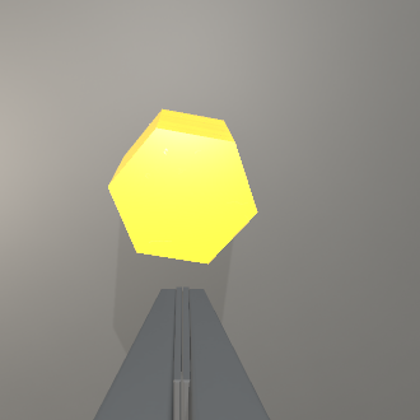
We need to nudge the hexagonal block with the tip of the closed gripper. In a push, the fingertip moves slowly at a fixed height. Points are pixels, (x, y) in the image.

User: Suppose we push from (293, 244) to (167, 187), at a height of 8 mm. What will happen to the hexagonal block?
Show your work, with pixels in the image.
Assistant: In the image, it goes mostly left.
The center of mass is at (183, 181). Projected to the push's height, it's at (183, 173).
The push's line passes below the center of mass.
Pushing left, below the center of mass, turns it clockwise.
Answer: It slides, and turns clockwise by about 30° (seen from above).
